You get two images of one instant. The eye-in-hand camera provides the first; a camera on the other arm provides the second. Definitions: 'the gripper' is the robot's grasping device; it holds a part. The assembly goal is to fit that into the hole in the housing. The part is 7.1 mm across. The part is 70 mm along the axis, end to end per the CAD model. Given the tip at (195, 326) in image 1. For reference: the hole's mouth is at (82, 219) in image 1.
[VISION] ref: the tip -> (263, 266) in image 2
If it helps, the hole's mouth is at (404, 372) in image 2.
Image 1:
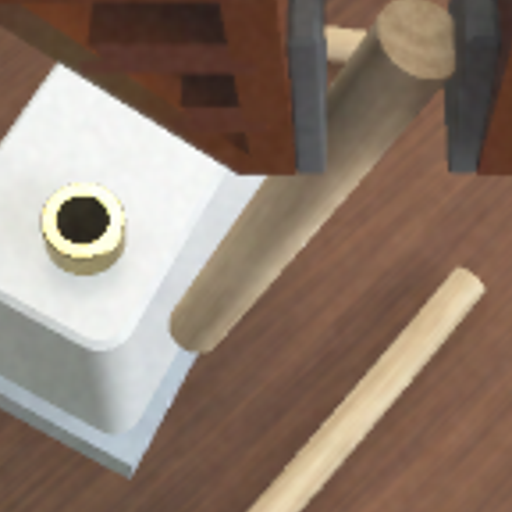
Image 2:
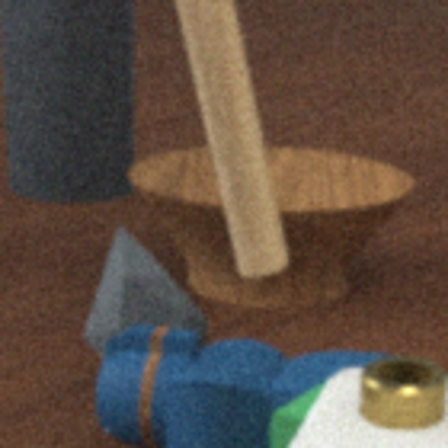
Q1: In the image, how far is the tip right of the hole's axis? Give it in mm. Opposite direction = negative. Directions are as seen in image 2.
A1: -19.9
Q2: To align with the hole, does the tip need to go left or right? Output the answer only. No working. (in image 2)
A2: right
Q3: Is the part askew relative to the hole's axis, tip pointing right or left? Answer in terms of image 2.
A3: right
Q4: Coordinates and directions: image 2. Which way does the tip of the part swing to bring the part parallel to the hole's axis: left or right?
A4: left
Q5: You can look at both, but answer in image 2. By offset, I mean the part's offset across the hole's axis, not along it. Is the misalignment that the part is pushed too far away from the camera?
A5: Yes
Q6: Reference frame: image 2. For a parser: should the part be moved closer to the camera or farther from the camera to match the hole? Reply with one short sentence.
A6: It should be moved closer to the camera.
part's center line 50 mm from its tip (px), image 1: (330, 153)
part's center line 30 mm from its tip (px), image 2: (215, 47)
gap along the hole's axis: 9.2 mm
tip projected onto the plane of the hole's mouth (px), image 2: (263, 328)
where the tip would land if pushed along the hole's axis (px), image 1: (194, 349)
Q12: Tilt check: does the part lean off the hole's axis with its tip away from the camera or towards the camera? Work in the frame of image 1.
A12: away
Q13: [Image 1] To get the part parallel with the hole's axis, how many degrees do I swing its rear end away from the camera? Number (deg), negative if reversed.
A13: 3
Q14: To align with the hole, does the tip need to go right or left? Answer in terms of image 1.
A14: left
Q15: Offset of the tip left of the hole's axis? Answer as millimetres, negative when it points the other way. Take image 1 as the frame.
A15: -14.2
